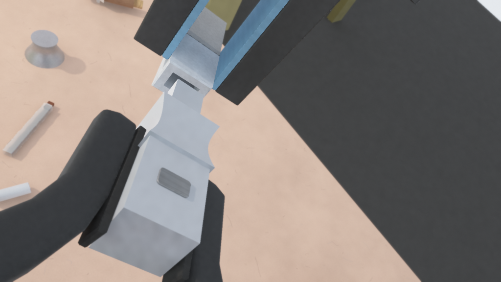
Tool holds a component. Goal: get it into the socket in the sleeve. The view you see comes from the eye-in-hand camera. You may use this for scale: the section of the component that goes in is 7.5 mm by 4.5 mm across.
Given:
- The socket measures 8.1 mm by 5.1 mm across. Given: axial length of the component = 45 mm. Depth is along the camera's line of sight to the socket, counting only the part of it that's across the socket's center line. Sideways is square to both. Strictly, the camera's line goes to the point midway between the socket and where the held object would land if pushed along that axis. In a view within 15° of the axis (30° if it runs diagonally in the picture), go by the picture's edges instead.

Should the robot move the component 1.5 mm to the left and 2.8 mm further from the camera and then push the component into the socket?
No. Swing the component's back end 6° further from the camera, pivoting on its tip. Then make that move, and push it straight in.
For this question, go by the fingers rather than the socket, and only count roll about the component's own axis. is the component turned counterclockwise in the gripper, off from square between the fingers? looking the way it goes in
yes
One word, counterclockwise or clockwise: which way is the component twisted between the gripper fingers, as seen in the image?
counterclockwise
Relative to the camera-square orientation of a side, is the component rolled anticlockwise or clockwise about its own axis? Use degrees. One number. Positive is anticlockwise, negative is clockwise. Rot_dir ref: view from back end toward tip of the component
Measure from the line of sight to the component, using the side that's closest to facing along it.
-20
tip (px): x=186, y=92
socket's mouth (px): x=181, y=87
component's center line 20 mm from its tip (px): x=172, y=142
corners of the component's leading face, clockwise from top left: x=178, y=78, x=204, y=95, x=193, y=107, x=168, y=90
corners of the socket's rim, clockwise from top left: x=173, y=72, x=199, y=89, x=189, y=101, x=163, y=85
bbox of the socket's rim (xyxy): [163, 72, 199, 101]
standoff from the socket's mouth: 5.4 mm
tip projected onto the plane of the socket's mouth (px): x=190, y=80
